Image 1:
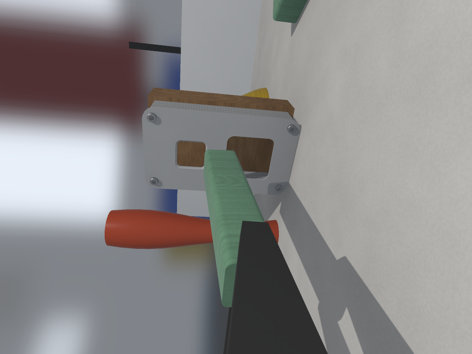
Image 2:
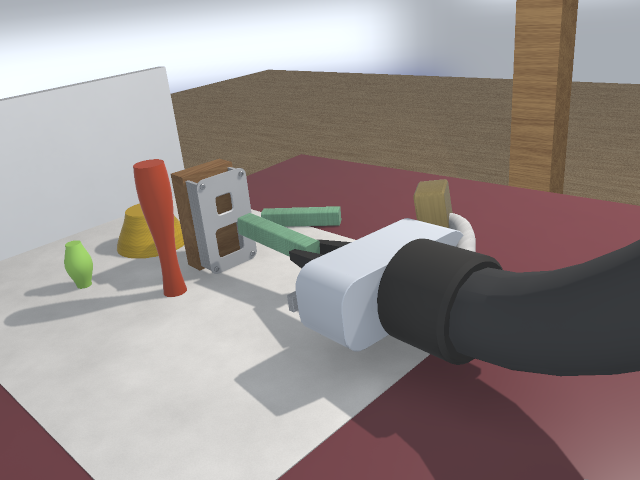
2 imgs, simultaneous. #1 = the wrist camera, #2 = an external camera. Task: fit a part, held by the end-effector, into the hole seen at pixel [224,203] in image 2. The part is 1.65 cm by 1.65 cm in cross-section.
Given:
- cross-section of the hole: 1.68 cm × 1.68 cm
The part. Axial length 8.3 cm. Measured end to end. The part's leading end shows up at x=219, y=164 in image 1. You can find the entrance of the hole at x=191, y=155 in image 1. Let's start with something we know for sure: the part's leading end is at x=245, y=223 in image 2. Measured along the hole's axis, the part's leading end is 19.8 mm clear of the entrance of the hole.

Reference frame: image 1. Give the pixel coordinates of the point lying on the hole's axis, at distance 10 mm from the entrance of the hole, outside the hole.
x=189, y=162
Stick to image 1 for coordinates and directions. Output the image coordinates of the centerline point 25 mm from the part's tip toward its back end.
x=225, y=186
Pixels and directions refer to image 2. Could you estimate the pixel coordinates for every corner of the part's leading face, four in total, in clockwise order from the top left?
x=237, y=218, x=251, y=212, x=252, y=228, x=238, y=235
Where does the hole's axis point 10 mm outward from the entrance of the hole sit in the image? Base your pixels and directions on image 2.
x=231, y=206
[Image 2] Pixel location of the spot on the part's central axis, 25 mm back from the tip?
x=264, y=231
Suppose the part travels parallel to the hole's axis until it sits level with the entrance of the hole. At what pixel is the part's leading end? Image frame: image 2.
x=232, y=218
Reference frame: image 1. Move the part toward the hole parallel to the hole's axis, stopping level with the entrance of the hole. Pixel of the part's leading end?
x=218, y=149
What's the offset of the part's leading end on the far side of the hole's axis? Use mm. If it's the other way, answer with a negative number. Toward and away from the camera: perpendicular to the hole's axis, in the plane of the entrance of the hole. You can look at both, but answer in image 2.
14
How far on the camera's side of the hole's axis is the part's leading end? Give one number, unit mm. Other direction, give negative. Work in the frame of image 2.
-14
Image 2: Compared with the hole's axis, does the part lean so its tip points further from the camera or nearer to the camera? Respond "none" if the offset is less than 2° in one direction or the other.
Nearer
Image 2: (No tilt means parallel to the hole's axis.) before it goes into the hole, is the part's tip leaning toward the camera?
yes
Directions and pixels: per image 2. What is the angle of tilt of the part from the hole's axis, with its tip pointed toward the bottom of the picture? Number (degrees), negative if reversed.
-2
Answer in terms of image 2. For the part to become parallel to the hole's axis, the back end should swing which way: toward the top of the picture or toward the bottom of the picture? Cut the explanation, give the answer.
Up
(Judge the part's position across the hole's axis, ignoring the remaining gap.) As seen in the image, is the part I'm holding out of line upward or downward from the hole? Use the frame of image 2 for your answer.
downward
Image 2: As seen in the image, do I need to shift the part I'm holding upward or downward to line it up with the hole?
upward
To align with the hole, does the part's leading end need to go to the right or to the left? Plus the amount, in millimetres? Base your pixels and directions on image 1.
Left, 16 mm
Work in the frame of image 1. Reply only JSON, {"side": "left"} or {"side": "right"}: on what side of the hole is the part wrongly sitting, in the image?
{"side": "right"}
